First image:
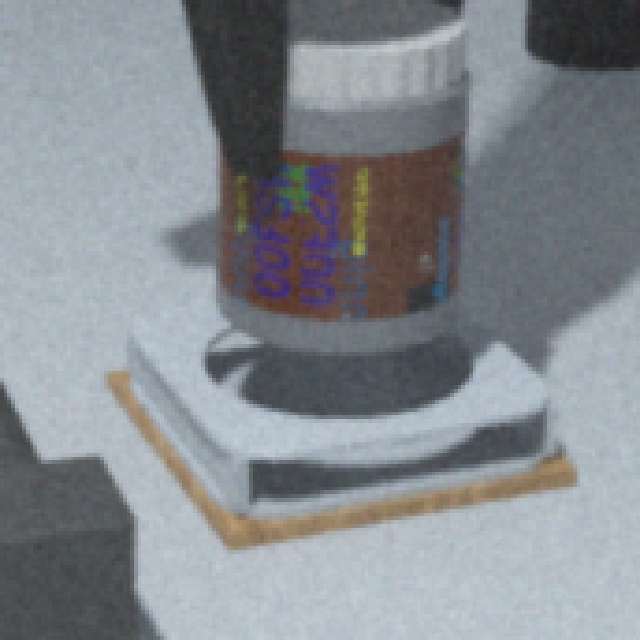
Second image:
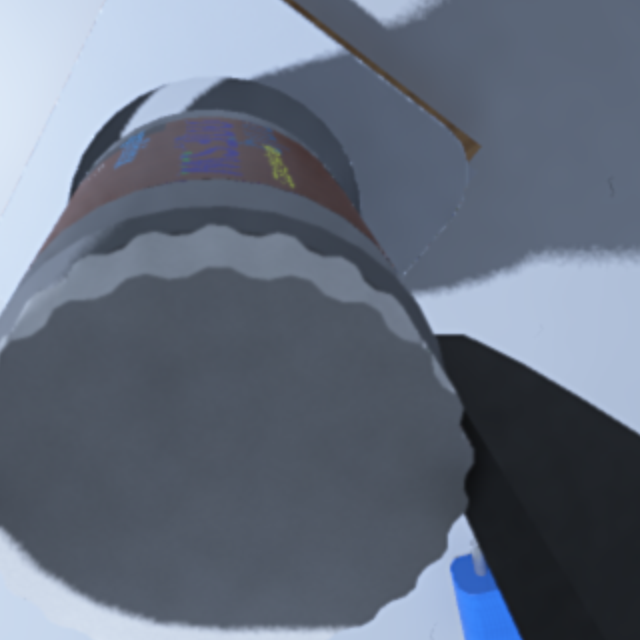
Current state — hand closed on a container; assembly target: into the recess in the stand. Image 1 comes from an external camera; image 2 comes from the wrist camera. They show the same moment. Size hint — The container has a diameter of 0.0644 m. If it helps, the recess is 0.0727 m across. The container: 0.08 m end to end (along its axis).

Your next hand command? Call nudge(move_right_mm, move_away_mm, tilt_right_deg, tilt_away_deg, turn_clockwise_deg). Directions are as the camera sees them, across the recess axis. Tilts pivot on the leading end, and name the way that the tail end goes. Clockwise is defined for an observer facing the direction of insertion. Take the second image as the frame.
nudge(1.3, 0.1, 0, 0, 0)

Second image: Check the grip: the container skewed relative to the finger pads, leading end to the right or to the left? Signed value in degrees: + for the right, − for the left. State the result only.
-1
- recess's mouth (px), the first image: [339, 359]
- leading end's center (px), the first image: [337, 309]
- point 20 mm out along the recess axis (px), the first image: [341, 289]
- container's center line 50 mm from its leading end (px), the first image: [343, 129]
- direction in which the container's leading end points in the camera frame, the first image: [-0.05, 0.96, 0.28]
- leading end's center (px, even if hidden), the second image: [209, 259]
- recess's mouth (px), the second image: [214, 237]
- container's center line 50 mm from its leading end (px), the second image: [211, 375]
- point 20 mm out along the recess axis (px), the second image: [215, 268]
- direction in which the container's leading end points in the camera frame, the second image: [-0.01, -0.52, 0.85]
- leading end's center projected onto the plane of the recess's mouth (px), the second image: [209, 237]
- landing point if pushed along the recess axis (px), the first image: [336, 360]

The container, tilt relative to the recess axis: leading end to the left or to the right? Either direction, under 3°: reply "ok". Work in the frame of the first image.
ok
